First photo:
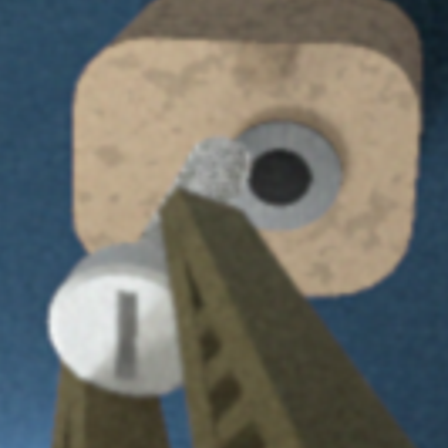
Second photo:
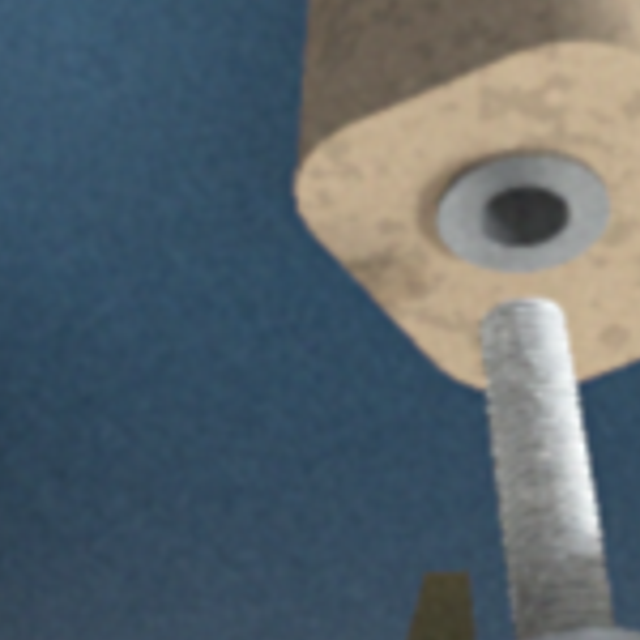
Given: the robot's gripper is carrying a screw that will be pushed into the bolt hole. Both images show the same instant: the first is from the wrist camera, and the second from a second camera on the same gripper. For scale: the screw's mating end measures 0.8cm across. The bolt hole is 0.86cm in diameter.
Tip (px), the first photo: [219, 163]
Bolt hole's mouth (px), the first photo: [279, 177]
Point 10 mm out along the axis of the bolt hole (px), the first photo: [268, 208]
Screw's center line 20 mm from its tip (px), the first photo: [183, 233]
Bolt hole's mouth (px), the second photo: [524, 217]
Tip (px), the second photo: [520, 322]
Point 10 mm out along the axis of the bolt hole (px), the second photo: [532, 298]
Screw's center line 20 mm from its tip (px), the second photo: [546, 498]
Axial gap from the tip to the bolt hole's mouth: 6.2 mm
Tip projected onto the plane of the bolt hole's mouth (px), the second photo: [516, 273]
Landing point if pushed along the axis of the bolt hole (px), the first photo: [228, 146]
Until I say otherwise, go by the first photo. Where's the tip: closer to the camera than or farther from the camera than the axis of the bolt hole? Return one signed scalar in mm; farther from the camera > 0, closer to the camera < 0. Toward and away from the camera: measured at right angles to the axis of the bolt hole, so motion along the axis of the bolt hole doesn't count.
-2.0
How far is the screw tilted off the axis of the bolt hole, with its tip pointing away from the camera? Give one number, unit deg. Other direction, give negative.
-2
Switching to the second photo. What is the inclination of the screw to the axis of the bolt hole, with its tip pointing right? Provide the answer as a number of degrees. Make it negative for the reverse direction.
-2
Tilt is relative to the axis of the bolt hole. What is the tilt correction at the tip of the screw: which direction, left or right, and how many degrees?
Right, 2°
